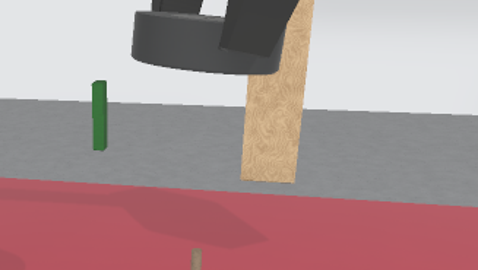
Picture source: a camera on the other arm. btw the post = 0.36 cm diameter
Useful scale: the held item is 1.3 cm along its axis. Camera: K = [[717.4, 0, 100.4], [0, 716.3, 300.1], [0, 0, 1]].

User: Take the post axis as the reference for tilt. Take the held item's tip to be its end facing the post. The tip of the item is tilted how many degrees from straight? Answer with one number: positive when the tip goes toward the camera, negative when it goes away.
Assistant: +3°

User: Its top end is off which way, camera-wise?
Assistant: Away from the camera.

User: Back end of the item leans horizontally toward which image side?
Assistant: Right
